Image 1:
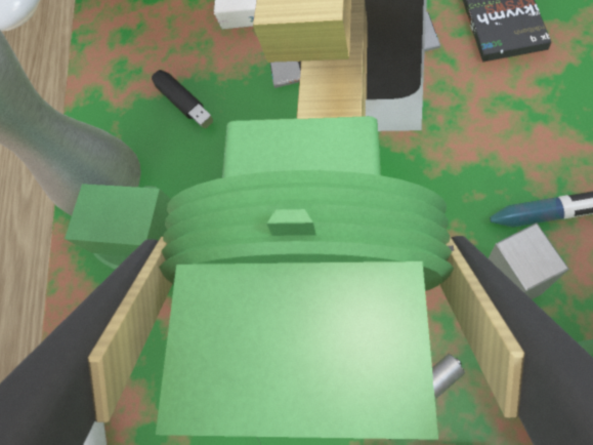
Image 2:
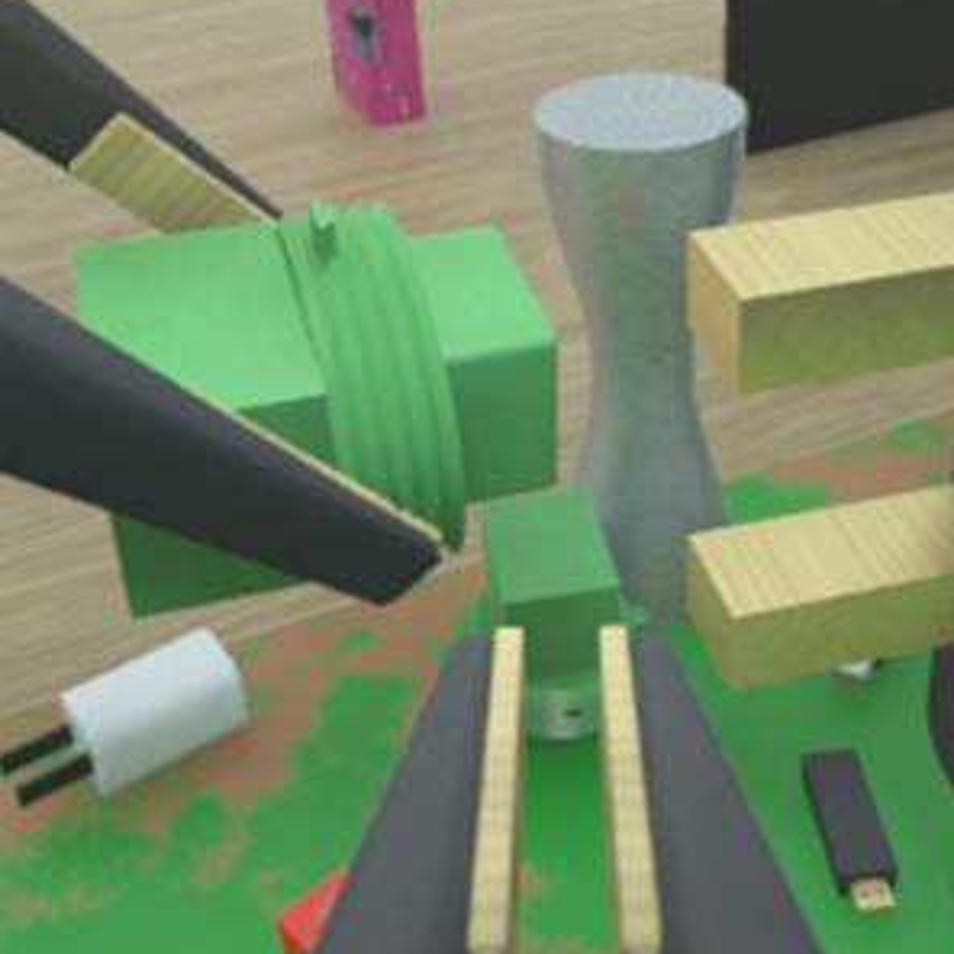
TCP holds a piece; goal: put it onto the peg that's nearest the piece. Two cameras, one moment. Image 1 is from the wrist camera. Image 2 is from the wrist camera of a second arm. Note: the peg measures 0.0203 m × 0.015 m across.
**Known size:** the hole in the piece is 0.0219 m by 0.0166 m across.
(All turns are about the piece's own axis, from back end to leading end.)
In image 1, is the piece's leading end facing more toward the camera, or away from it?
Away
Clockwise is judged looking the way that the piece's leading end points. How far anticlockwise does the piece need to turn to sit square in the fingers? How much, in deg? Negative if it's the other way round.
-5
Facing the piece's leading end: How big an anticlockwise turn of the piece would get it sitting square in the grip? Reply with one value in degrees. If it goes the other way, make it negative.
5
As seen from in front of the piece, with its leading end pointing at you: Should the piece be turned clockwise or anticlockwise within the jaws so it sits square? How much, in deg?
5 degrees anticlockwise
